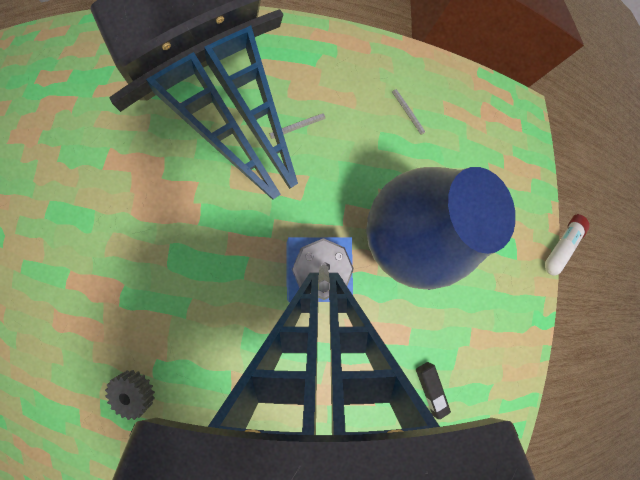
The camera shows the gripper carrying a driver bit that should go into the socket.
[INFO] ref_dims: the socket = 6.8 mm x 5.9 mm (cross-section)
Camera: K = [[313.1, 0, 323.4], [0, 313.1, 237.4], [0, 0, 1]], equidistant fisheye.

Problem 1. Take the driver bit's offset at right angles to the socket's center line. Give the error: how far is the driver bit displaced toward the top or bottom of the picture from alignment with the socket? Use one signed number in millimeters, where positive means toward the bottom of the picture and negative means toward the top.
+1.6 mm

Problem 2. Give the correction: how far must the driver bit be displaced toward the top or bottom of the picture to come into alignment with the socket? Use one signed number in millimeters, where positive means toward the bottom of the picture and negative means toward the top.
-1.6 mm

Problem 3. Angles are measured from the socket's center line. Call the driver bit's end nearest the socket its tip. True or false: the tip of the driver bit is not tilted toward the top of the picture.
False

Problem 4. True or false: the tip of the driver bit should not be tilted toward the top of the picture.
True

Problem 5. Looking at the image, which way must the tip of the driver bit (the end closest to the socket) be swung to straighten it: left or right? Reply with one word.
left

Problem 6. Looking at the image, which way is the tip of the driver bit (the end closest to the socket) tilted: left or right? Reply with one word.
right

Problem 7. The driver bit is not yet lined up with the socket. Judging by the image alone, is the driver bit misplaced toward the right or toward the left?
Toward the left

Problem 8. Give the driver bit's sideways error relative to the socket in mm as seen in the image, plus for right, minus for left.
-2.5 mm
